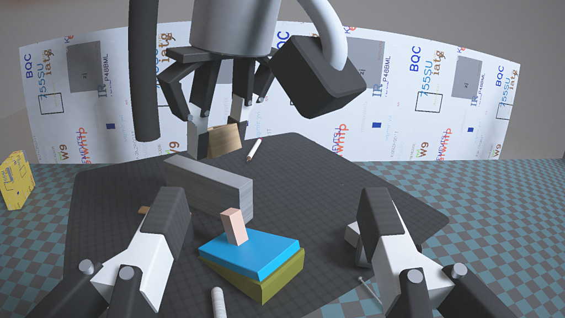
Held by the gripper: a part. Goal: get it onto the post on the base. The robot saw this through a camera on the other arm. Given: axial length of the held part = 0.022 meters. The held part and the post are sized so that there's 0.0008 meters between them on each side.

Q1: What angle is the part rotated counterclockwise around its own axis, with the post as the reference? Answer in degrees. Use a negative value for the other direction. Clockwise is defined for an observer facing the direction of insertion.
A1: +1

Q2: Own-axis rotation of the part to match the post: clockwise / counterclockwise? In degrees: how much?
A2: Clockwise, 1 degree

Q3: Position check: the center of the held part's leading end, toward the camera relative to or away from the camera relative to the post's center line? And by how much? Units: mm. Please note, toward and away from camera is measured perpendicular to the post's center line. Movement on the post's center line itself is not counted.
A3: Can't tell exactly from this view: somewhere between 4.0 mm toward and 7.0 mm away. I'd look again from closer, or from another side.
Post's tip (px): (230, 211)
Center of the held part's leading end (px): (216, 153)
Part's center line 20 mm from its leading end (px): (211, 130)
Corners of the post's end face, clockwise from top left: (219, 213), (230, 207), (240, 209), (229, 215)
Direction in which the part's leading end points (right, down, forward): [0.19, 0.95, 0.23]
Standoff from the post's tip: 54.3 mm
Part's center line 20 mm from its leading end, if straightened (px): (211, 130)
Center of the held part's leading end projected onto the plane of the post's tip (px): (231, 210)
